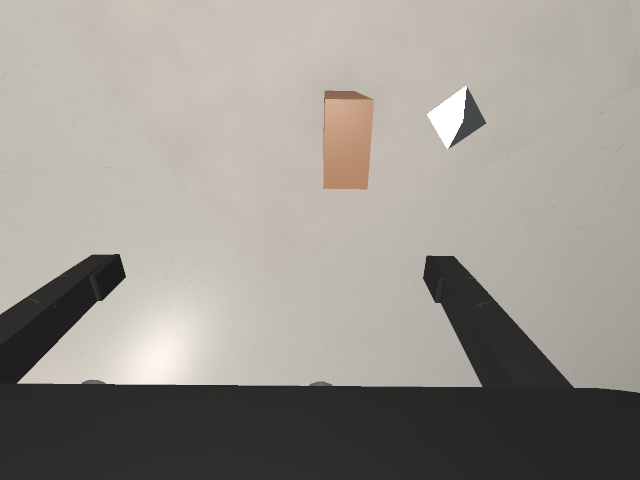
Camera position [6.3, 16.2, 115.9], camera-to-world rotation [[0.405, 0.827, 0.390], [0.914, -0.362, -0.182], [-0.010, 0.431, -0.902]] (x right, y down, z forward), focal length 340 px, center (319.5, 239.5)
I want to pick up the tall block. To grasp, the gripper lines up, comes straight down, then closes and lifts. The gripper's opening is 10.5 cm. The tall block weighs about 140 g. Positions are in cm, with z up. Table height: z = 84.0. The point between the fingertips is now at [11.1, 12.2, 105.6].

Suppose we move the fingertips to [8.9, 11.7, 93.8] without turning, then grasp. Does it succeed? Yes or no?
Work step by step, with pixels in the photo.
Open fingertips: [193, 149] and [357, 149]
Their height above the table: 9.8 cm
Way in: a finger hits the tall block at [365, 151].
Answer: No

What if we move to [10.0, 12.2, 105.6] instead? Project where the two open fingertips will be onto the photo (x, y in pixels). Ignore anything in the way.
[105, 240] and [416, 242]

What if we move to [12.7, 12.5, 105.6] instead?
[158, 299] and [444, 300]

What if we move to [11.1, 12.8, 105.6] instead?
[137, 259] and [441, 260]

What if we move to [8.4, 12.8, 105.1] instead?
[96, 186] and [415, 187]

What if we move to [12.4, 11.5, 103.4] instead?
[158, 270] and [403, 271]

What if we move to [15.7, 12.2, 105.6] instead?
[195, 356] and [457, 358]

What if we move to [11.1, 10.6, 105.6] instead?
[87, 280] and [381, 282]
